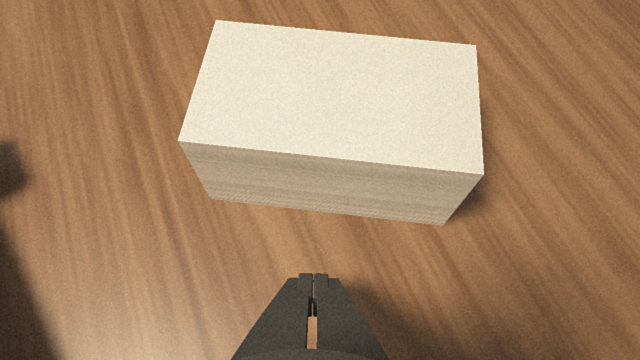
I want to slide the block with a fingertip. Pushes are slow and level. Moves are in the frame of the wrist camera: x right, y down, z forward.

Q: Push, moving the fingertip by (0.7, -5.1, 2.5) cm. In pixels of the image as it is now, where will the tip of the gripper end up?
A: (330, 147)

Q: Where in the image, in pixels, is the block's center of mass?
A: (334, 127)

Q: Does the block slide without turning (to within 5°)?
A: Yes.
